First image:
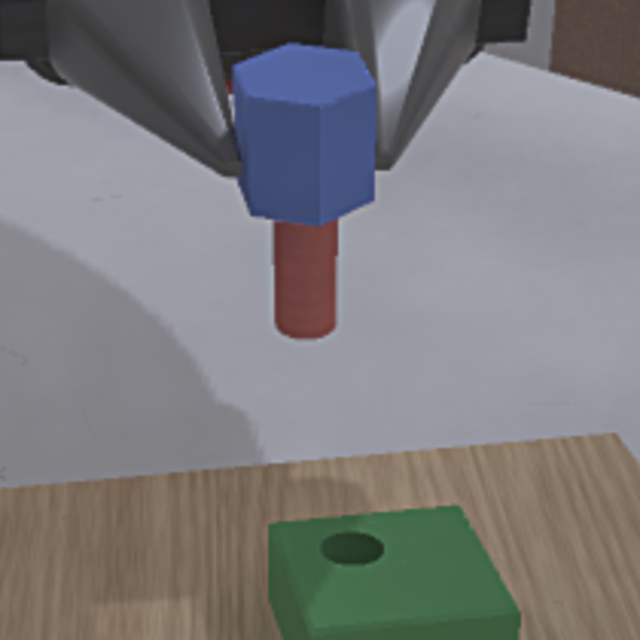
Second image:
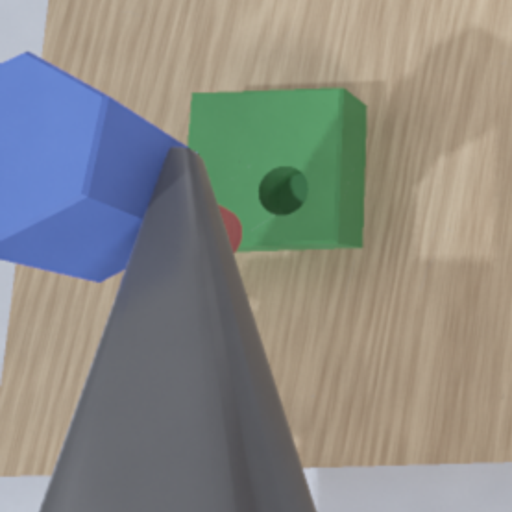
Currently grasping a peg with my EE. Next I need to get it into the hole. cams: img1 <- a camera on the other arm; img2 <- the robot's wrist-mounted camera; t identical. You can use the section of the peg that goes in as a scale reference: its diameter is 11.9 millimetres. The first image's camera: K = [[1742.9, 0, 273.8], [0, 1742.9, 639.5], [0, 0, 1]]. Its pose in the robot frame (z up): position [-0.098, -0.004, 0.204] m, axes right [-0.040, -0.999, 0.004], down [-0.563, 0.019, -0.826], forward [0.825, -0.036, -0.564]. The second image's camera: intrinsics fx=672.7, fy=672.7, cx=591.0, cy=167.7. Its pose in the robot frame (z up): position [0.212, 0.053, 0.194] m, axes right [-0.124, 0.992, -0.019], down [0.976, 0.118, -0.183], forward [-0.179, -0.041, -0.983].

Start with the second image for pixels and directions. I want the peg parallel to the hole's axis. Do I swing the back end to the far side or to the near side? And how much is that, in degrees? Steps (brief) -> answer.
If it were straight, the peg would be seen about 31° from end-on
It's seen about 30° from end-on
Its back end leans 31 - 30 = 1° to the near side, so its tip points to the far side
Answer: 1° to the far side
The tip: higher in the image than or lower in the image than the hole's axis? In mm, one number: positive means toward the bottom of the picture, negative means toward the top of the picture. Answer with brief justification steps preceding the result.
Tip at (210, 237), hole at (283, 190)
Gap along the axis ≈ 41.9 mm
Pushed straight in, it lands at (306, 250)
Its miss has a component of 53.5 px toward the bottom of the picture
Scale that way ≈ 4.01 px/mm
Offset = 53.5 / 4.01 = 13.3 mm
Answer: 13.3
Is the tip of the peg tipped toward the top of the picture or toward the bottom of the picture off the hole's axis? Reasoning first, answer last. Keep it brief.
Tip at (210, 237)
30 mm back along its center line: (107, 192)
If it were straight, that would be at (92, 220)
The difference has a component of 30.7 px toward the top of the picture
At about 7.0 px/mm, that's 30.7 / 7.0 = 4.4 mm
Its back end leans asin(4.4 / 30) = 8° that way, so its tip points toward the bottom of the picture
Answer: Down
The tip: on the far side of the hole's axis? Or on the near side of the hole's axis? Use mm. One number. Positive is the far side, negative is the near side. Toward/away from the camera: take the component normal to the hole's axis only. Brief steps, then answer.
The second image: tip at (210, 237), hole at (283, 190)
The first image: tip at (306, 323), hole at (352, 548)
Let g be the gap along the axis, d the offset away from the second image's camera, and s the offset downward in the second image
s ≈ 13.3 mm
In the second image it looks 8.9 mm out along the axis: 0.45 g + 0.89 d - 0.07 s = 8.9
In the first image it looks 42.7 mm out along the axis: 0.85 g + 0.52 s = 42.7
Solving: g = 42.1 mm, d = -10.2 mm
Answer: -10.2
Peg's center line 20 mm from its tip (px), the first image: (305, 229)
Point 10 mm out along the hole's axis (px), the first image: (353, 504)
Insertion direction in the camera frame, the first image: [0.00, 0.83, 0.56]
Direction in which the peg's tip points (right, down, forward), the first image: [0.02, 0.74, 0.68]
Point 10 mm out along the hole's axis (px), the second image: (263, 184)
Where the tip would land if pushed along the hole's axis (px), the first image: (303, 512)
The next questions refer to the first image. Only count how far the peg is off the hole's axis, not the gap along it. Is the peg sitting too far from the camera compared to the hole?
Yes
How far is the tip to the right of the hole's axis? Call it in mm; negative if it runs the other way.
-10.1
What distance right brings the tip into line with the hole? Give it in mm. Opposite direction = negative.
10.1
